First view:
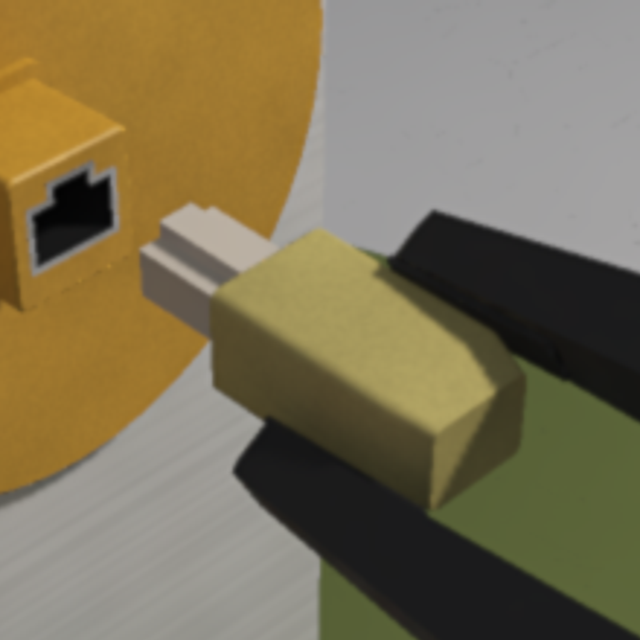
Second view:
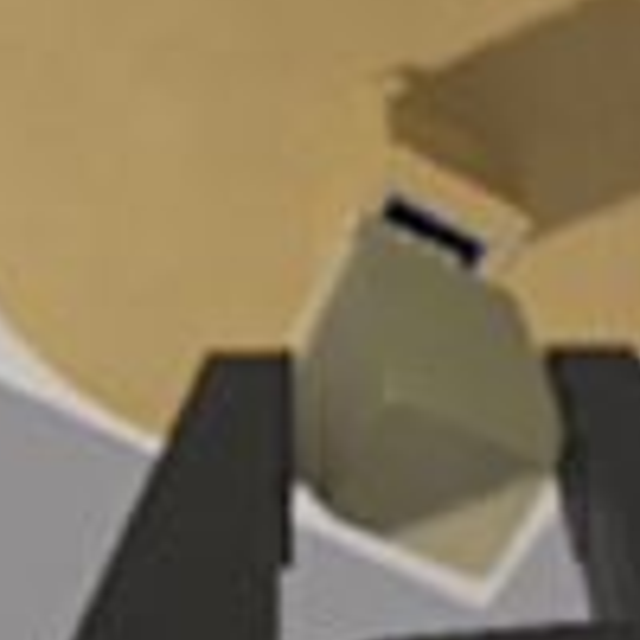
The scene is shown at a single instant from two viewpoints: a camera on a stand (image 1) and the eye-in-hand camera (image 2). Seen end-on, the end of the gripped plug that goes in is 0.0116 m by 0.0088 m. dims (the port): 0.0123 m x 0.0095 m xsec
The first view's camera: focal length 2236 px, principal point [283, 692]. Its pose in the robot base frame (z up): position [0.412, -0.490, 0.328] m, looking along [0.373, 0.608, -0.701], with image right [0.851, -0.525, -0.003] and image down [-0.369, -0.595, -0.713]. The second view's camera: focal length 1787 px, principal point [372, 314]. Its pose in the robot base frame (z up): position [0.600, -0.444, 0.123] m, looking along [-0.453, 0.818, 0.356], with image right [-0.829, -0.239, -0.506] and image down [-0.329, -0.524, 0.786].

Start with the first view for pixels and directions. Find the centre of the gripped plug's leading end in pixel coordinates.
[175, 250]

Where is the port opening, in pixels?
[73, 221]

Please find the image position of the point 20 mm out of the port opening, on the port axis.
[190, 288]

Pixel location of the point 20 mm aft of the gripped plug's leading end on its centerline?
[296, 326]

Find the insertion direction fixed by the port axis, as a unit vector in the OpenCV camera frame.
[-0.71, -0.49, 0.50]

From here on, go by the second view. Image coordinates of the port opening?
[424, 246]

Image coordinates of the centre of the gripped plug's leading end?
[391, 259]

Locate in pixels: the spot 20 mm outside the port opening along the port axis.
[436, 327]

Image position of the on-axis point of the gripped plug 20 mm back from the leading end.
[408, 342]

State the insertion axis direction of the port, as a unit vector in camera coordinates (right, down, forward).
[-0.03, -0.43, 0.90]

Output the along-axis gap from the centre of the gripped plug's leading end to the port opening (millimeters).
11.8

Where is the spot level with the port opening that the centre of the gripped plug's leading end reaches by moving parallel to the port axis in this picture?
[386, 215]

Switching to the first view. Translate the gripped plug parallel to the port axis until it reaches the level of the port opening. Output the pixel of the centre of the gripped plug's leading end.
[107, 211]

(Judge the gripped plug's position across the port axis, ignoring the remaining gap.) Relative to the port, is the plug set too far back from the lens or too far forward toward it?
Too far back from the lens, 4.6 mm.

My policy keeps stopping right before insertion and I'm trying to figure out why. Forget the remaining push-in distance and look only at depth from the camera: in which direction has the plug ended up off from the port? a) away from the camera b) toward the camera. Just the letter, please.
a

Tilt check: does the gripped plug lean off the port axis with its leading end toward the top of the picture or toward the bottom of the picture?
up

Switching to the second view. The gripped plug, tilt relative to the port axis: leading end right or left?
left

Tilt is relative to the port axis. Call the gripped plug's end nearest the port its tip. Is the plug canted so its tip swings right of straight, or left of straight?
Left
